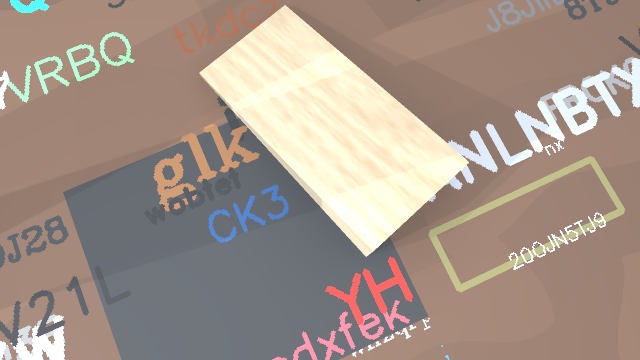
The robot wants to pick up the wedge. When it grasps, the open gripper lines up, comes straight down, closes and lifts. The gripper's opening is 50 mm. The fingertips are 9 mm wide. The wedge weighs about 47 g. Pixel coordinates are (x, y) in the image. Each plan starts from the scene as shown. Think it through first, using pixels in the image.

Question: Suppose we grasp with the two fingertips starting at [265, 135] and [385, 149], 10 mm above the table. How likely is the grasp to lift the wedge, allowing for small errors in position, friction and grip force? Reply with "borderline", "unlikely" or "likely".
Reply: Way in: a finger hits the wedge at [404, 149].
Answer: unlikely

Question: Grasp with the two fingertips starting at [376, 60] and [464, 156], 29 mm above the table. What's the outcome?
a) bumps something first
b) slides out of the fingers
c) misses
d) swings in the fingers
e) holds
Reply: Way in: clear.
Between the pads: nothing. They close 5 mm short of it.
Answer: c
